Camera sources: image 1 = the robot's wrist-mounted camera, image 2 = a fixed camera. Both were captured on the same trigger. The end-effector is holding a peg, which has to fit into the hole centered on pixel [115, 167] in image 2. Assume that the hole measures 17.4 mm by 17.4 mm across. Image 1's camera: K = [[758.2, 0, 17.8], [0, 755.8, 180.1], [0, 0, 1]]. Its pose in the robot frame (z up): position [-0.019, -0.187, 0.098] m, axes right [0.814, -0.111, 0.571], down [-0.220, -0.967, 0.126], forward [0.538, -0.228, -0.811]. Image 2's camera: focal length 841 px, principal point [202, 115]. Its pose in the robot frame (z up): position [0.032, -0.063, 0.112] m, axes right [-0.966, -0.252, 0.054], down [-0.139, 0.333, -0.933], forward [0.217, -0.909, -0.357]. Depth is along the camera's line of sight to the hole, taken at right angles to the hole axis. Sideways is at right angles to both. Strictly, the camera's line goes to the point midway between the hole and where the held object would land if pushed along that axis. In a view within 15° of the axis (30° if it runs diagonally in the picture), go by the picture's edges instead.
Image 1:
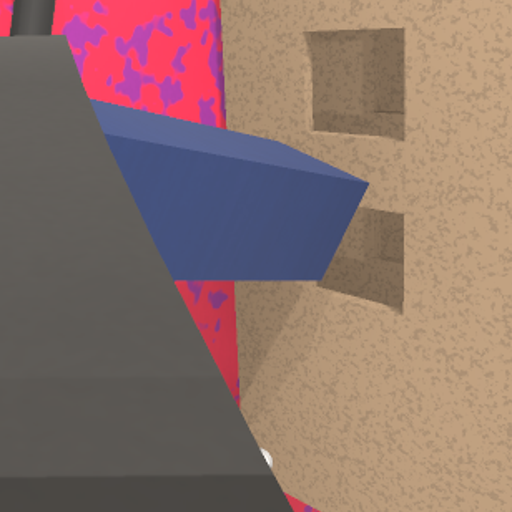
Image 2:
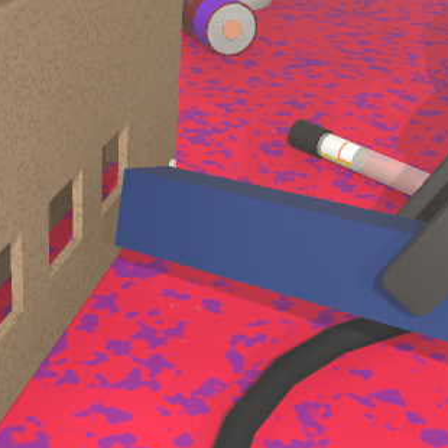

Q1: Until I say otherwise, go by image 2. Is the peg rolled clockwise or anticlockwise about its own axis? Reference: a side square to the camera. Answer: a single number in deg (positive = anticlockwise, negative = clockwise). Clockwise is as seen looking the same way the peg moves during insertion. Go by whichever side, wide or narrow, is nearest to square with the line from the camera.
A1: +13

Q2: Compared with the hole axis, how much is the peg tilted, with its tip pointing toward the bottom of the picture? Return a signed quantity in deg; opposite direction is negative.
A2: -3

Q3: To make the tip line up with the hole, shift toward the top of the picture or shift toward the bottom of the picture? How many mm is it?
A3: 7.2 mm up

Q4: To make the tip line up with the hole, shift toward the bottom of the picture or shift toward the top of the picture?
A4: up

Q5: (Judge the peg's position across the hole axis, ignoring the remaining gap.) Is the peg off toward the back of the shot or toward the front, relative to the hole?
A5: Toward the front

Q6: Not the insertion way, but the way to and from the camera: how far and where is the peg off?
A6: 7.8 mm too close to the camera

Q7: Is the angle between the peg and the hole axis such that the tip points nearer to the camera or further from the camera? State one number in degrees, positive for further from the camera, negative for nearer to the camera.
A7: +19

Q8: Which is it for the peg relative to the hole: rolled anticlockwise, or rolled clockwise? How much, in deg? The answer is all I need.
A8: 18° clockwise

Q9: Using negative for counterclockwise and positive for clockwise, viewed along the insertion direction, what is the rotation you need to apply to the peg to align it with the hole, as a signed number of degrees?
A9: -18°
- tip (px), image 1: [299, 208]
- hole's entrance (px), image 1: [353, 254]
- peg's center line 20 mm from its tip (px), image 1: [229, 200]
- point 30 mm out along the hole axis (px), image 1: [236, 309]
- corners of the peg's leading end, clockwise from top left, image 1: [278, 141], [369, 183], [321, 280], [237, 231]
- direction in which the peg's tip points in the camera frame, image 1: [0.75, 0.09, 0.66]
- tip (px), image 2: [142, 204]
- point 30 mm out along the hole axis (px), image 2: [238, 187]
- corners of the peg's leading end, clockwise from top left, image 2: [124, 168], [168, 165], [159, 236], [114, 245]
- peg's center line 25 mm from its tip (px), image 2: [238, 228]
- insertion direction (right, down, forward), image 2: [-0.97, -0.14, 0.22]
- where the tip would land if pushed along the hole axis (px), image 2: [99, 196]
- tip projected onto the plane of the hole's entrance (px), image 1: [336, 194]

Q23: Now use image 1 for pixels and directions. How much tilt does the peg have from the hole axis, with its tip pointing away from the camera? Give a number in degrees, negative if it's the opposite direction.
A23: +15

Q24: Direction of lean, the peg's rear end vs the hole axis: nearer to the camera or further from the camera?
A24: nearer
